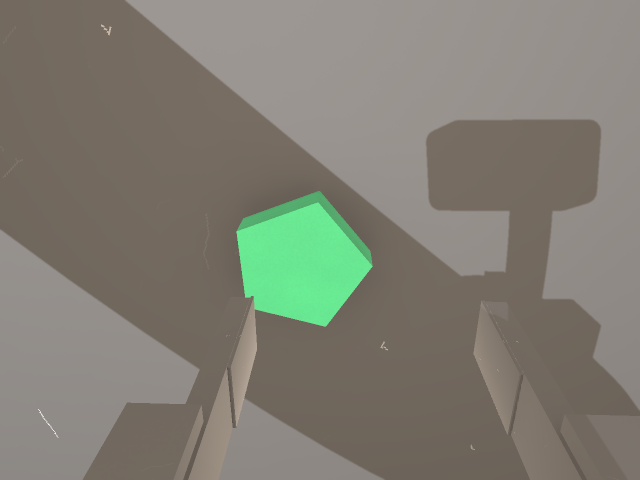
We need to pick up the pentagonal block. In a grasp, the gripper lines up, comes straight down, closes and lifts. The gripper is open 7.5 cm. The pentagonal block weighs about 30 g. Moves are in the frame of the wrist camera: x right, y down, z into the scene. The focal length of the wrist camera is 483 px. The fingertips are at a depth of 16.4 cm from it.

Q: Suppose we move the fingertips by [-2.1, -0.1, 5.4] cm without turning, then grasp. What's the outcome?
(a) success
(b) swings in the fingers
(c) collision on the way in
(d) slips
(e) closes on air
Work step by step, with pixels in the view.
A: Open fingertips: [225, 299] and [390, 302]
Their height above the table: 0.7 cm
Way in: clear.
The fingers overlap it by 0.9 cm from their tips.
Width at the pads: 4.5 cm
Once gripped, the pads press on it about 20° from head-on.
Weight: about 30 g
Center of mass: [301, 260], 1.9 cm horizontally from the middle of where it's gripped
The pads can hold that.
Answer: a

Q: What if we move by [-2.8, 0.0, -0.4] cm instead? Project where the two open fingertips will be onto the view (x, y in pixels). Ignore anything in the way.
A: [169, 325] and [395, 329]

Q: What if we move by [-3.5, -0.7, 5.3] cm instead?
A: [193, 287] and [359, 290]

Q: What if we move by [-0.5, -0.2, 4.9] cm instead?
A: [258, 298] and [428, 301]

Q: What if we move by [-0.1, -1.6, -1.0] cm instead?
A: [248, 277] and [484, 281]

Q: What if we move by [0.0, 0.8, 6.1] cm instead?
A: [272, 317] and [434, 321]

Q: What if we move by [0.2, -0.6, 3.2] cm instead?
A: [271, 293] and [456, 296]
